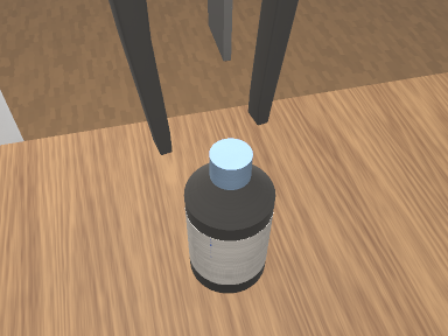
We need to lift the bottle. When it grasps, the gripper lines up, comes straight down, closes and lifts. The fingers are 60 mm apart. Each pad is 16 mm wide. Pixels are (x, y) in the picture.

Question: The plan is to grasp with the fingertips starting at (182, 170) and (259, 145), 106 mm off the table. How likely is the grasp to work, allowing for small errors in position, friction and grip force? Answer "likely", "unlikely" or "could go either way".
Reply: unlikely
